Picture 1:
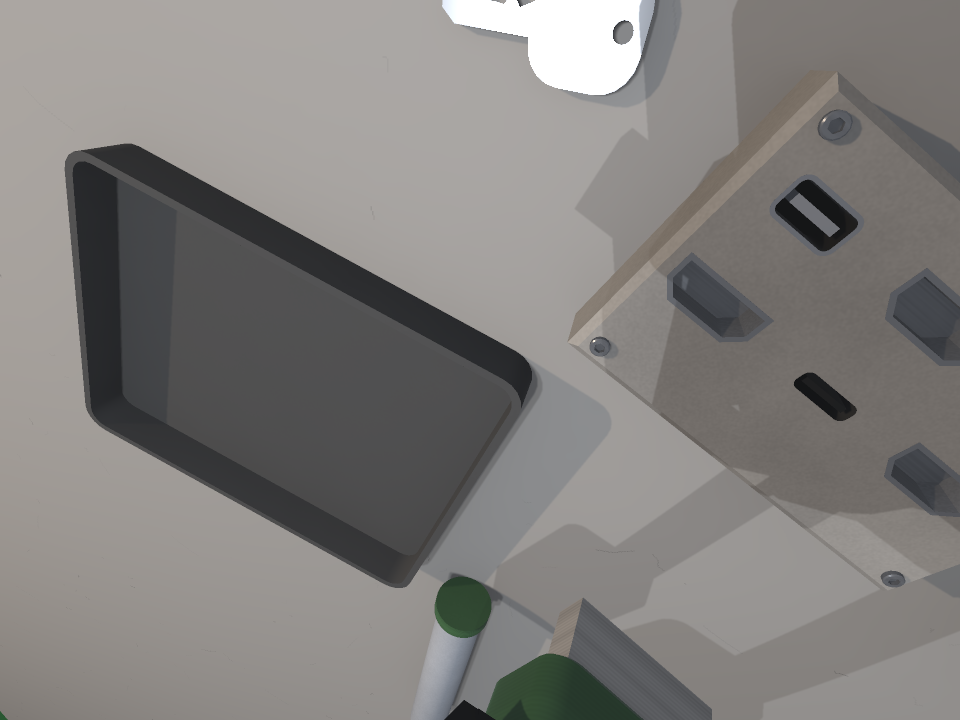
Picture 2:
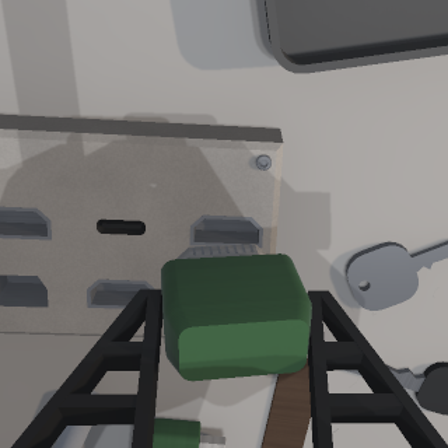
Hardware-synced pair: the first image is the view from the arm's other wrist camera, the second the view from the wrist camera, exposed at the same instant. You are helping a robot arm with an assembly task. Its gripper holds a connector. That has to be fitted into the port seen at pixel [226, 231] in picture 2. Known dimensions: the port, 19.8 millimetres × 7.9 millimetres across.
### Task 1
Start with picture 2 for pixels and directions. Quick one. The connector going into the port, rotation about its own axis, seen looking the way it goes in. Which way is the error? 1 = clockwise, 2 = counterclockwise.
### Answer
2

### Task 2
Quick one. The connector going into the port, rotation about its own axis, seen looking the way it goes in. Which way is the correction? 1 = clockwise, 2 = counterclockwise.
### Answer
1

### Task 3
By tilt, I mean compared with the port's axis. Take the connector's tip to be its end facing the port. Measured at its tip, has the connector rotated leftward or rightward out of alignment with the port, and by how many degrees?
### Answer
Leftward, 8°

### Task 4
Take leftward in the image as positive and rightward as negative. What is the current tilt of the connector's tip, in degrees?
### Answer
8°

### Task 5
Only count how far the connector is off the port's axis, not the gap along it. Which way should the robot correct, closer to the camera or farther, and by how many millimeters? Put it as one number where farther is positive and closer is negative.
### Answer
+22 mm

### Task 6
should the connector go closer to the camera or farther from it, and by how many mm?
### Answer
farther from the camera, 22 mm

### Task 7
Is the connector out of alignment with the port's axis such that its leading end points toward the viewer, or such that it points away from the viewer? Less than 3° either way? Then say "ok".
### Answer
ok

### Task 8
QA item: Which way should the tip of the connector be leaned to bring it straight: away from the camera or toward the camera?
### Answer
The tip should be leaned 2° away from the camera.
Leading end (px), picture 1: (625, 661)
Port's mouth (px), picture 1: (712, 304)
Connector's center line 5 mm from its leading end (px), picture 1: (620, 701)
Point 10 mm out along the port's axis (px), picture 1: (718, 325)
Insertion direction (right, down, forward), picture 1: [0.28, -0.49, 0.82]
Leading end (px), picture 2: (221, 260)
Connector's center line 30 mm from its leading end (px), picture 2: (243, 344)
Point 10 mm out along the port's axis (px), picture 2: (226, 245)
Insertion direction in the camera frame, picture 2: [-0.05, -0.38, 0.92]
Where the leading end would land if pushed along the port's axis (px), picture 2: (227, 161)
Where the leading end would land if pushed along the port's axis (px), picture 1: (636, 372)

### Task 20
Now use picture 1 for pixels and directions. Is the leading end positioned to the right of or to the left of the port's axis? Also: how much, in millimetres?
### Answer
Left, 16 mm

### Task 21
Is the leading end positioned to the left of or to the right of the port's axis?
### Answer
Left
